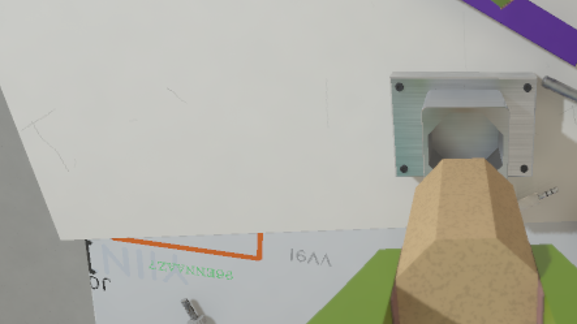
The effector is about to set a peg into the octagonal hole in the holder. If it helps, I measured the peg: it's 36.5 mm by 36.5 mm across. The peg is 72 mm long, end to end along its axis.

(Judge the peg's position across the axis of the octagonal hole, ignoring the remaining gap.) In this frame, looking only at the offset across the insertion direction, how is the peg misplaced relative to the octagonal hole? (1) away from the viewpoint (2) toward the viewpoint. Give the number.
1
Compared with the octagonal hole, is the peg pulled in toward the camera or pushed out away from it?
Pushed out
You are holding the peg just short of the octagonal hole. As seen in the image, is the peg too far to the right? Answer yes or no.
No
